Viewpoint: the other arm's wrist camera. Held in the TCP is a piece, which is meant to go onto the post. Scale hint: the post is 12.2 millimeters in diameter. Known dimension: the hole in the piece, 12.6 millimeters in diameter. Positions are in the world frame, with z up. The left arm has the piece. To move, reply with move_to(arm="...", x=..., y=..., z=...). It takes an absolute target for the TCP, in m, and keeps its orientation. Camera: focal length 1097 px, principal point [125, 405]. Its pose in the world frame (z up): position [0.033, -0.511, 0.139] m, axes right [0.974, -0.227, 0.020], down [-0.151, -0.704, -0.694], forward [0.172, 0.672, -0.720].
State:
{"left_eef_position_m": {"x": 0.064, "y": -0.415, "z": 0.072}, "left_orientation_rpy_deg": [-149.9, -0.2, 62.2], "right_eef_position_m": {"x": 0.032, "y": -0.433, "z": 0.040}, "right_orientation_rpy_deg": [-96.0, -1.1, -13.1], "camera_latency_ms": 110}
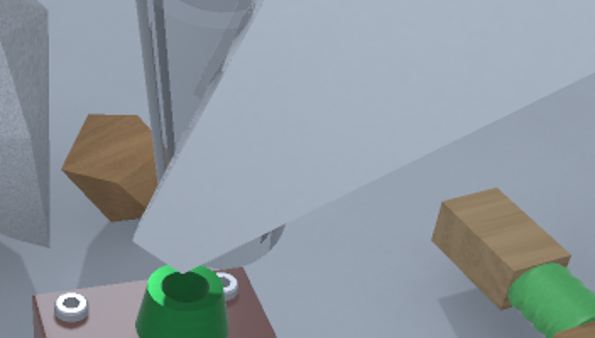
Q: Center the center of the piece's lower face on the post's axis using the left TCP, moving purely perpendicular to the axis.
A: move_to(arm="left", x=0.058, y=-0.420, z=0.072)
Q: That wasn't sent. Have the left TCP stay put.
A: move_to(arm="left", x=0.064, y=-0.415, z=0.072)
